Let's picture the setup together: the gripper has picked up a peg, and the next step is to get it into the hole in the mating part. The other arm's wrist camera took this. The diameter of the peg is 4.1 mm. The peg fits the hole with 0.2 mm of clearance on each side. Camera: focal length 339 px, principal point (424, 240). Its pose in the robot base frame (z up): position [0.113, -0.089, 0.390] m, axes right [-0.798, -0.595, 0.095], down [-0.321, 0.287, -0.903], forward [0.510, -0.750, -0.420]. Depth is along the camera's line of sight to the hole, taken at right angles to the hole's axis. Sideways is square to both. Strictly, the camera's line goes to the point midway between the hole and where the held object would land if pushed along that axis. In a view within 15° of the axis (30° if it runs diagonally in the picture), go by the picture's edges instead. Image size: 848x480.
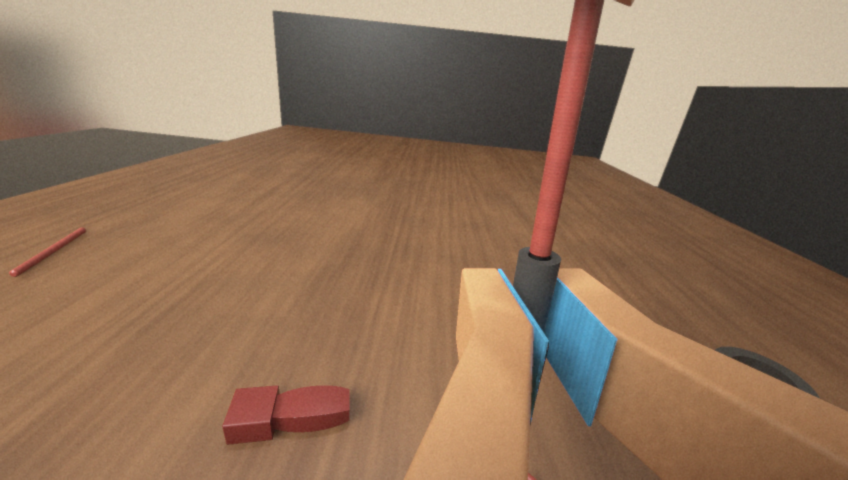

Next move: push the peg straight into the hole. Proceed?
Yes. It's lined up and straight, so slide it straight in.
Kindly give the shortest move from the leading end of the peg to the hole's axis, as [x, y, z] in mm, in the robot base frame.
[0.0, 0.0, 0.0]
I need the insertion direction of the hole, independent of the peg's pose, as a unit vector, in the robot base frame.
[-0.05, -0.03, -1.00]
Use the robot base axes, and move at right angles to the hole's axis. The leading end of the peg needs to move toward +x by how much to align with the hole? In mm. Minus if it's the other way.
0
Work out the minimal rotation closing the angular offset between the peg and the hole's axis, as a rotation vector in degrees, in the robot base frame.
[0, 0, 0]
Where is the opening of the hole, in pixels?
(539, 255)
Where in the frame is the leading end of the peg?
(539, 254)
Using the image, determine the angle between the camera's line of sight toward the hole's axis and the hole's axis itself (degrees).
65°
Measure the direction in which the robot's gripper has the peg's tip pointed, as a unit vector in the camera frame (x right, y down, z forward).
[-0.03, 0.91, 0.41]
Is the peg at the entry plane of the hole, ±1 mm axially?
Yes
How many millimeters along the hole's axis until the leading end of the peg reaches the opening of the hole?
0 mm
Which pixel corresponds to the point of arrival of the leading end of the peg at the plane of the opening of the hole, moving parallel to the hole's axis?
(539, 255)
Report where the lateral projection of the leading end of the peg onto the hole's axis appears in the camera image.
(539, 254)
